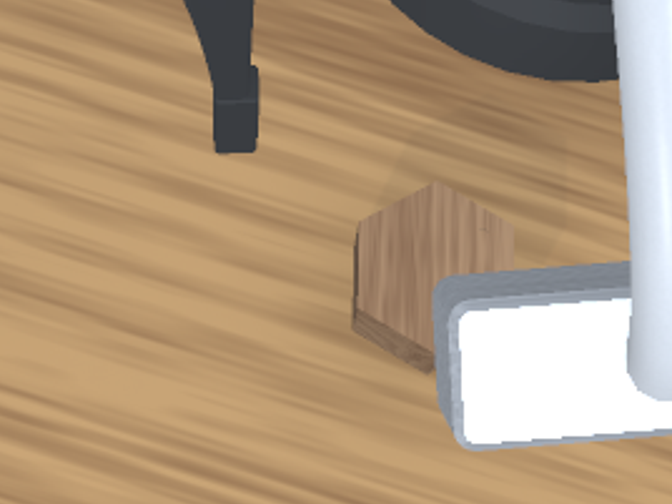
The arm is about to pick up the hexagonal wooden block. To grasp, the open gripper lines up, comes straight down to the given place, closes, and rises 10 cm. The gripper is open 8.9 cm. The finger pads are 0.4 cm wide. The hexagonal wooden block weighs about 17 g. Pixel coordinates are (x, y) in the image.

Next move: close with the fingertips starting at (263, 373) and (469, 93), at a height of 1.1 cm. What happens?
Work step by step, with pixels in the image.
Way in: clear.
The fingers overlap it by 1.2 cm from their tips.
They only catch its edge, so the first finger pushes it aside.
Answer: A finger catches its edge, and pushes it aside.
